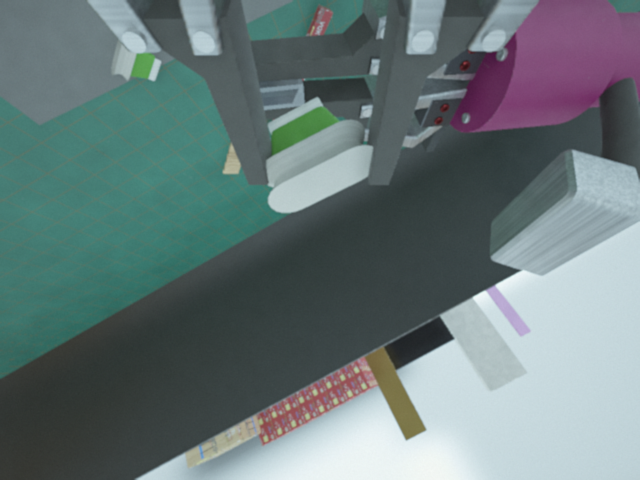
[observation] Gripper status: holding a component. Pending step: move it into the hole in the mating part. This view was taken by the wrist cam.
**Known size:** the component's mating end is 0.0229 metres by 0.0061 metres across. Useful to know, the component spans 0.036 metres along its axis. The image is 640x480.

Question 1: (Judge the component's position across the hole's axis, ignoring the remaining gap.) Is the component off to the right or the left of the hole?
It's off to the right.
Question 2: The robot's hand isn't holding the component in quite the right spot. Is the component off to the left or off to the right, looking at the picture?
It's off to the right.
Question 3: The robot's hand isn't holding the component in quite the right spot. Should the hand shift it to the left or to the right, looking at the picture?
It should shift it to the left.
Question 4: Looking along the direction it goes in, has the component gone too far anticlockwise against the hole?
Yes
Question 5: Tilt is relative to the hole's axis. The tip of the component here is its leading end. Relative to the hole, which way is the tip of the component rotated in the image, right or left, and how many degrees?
Left, 10 degrees
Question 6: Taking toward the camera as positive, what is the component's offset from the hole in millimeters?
2.8 mm
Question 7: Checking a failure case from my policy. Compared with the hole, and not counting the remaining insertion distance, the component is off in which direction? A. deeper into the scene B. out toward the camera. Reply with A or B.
B
